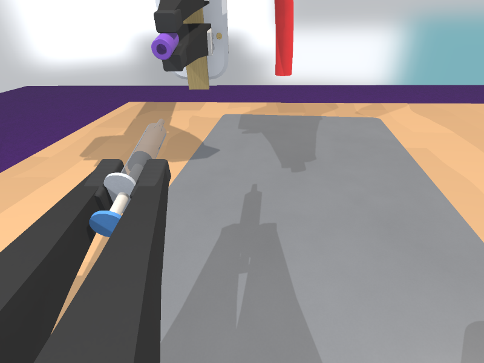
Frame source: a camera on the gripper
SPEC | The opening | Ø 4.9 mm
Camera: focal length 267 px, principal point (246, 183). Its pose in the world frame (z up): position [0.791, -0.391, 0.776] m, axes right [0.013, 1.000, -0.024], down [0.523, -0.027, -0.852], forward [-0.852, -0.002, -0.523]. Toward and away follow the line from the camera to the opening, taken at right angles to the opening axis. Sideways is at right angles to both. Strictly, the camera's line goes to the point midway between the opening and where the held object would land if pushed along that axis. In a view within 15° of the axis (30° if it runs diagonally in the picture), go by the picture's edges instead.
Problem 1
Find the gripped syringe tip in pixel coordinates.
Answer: (161, 121)

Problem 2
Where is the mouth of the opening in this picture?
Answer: (161, 49)

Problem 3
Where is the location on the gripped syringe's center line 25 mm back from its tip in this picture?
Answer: (149, 144)

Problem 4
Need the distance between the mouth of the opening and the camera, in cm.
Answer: 14.7 cm

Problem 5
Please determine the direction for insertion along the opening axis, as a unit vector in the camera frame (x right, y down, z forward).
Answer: [-0.05, -0.64, 0.77]

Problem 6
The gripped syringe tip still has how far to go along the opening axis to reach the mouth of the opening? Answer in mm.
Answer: 0.2 mm

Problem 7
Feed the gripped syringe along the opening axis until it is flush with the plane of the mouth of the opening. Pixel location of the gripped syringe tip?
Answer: (161, 120)

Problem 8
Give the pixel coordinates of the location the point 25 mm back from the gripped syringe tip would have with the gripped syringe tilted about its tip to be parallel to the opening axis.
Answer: (151, 144)

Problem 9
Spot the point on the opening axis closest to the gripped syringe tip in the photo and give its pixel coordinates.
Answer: (161, 49)

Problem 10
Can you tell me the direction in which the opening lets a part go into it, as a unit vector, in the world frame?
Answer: [-0.99, -0.03, 0.15]

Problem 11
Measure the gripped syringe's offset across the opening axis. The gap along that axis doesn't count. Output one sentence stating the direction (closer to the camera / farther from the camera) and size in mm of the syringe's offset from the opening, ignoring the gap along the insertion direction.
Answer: The syringe is 33.9 mm farther from the camera.

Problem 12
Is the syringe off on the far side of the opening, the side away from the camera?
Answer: Yes

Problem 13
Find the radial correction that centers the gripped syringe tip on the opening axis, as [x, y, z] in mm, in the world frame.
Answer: [5.2, 8.0, 36.2]

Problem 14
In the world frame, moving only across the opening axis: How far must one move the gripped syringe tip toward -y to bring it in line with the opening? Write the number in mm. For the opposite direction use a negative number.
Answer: -8.0

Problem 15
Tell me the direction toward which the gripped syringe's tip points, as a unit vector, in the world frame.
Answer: [-0.99, 0.01, 0.15]

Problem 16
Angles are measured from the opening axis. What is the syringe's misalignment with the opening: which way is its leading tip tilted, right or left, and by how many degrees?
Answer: Right, 2 degrees

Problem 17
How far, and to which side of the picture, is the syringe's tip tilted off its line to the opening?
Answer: 2° to the right

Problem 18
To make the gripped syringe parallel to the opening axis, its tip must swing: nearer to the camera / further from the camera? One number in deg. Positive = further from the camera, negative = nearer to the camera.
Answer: +1

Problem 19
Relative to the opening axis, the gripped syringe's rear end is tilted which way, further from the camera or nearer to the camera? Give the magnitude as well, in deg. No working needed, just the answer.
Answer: Further, 1°
